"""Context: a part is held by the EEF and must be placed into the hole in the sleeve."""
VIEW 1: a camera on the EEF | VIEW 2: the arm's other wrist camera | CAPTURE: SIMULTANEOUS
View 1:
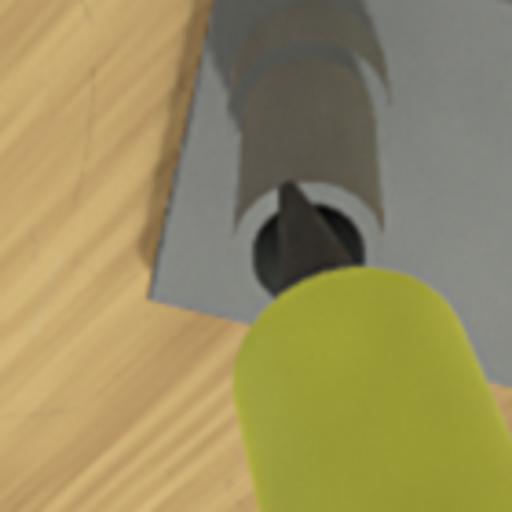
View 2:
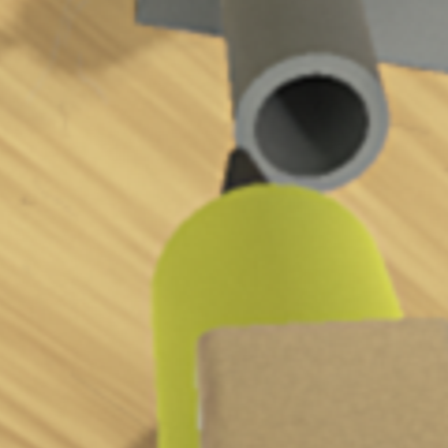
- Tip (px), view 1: [289, 191]
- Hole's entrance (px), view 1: [308, 256]
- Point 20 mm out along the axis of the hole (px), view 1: [308, 348]
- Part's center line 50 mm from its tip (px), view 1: [379, 464]
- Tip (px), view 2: [238, 157]
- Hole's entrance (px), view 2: [311, 126]
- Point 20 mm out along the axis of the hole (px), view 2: [328, 223]
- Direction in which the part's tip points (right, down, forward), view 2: [0.01, -0.54, 0.84]
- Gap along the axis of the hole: 1.5 mm
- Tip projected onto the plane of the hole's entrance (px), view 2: [238, 150]
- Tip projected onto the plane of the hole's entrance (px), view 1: [289, 185]
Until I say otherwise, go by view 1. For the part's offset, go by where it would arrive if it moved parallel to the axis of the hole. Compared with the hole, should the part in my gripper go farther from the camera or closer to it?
It should go farther from the camera.
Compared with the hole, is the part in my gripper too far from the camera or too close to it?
It's too close to the camera.
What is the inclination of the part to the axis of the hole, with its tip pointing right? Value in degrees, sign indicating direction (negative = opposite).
-9
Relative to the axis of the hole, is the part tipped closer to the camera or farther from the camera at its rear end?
Farther
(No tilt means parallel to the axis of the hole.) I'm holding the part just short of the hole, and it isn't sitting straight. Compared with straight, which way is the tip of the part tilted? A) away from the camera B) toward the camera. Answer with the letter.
B
